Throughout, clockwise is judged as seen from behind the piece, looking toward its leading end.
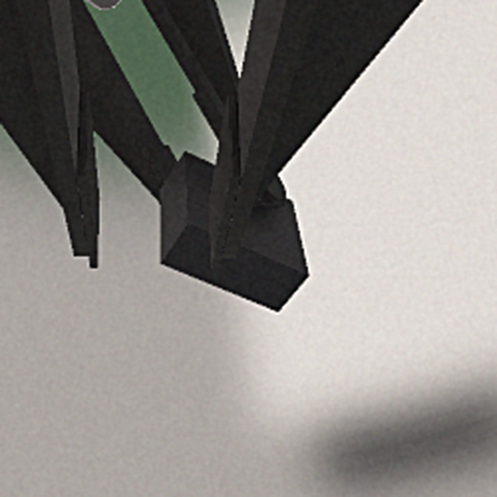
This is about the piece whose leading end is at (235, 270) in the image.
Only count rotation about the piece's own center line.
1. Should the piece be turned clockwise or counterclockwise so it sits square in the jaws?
counterclockwise
